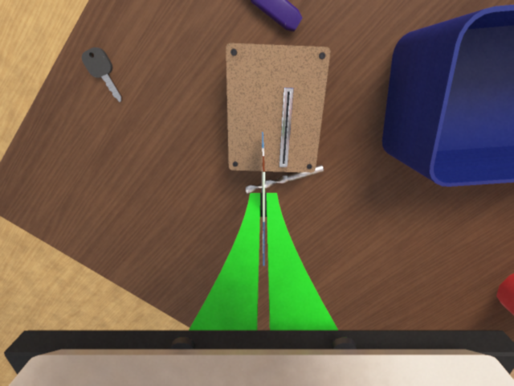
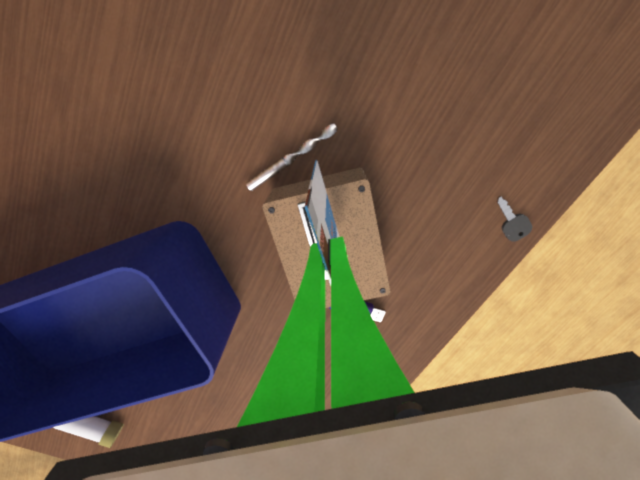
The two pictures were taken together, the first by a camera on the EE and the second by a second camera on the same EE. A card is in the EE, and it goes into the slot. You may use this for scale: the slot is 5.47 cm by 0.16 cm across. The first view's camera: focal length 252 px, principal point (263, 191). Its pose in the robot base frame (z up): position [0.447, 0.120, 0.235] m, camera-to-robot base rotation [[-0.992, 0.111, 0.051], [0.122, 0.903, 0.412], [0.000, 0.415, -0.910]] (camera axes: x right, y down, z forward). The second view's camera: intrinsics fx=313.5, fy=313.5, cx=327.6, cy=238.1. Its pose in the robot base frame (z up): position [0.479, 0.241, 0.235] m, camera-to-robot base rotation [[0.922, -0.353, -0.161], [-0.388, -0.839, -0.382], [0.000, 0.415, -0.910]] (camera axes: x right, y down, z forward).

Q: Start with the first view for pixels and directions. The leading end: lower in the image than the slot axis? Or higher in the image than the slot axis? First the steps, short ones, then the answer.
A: Leading end at (262, 165), slot at (286, 130)
Gap along the axis ≈ 3.0 mm
Pushed straight in, it lands at (262, 164)
Its miss has a component of 34.4 px down in the image
Scale that way ≈ 1.25 px/mm
Offset = 34.4 / 1.25 = 27.5 mm
Answer: Lower
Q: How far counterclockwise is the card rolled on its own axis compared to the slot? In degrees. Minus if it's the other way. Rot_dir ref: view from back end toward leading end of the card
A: 2
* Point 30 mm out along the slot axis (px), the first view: (289, 139)
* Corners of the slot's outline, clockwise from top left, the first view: (287, 92), (289, 92), (284, 163), (282, 163)
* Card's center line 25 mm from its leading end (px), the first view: (262, 177)
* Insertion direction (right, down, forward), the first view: [0.00, -0.41, 0.91]
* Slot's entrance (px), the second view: (314, 243)
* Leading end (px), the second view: (328, 201)
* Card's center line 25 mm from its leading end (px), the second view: (328, 215)
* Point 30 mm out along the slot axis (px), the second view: (312, 265)
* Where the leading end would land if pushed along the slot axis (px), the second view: (328, 200)
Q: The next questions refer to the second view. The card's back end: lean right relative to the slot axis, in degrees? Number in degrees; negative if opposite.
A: -1
